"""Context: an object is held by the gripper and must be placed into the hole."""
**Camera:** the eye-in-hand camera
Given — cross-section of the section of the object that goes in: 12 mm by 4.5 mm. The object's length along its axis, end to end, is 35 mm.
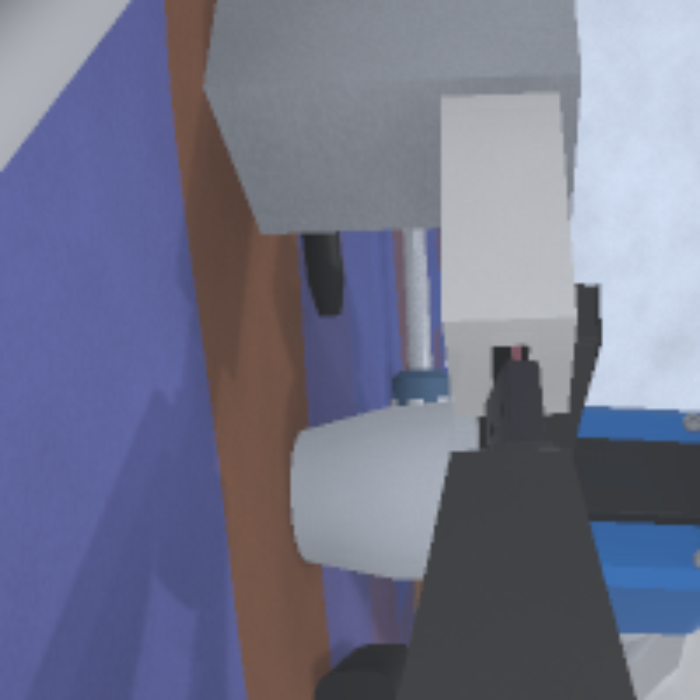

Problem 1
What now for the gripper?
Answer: Roll the object 16° counterclockwise, as seen from its rear end. Then guide it straight in.
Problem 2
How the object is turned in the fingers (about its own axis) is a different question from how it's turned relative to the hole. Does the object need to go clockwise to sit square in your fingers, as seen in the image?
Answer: No
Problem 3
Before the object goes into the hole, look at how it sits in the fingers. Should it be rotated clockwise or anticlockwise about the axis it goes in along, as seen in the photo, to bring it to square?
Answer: It should be rotated anticlockwise.
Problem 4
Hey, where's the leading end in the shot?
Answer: (511, 382)
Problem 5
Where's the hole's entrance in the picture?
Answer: (510, 371)
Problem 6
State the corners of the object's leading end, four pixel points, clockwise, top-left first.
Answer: (506, 357), (540, 360), (515, 404), (484, 402)
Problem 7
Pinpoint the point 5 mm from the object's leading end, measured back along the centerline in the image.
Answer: (513, 415)
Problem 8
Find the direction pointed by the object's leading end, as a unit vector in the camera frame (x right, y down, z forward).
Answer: [-0.06, -0.92, 0.39]
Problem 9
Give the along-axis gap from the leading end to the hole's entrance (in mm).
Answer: 1.7 mm
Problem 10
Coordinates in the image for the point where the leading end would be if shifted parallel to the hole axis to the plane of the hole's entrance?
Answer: (510, 371)
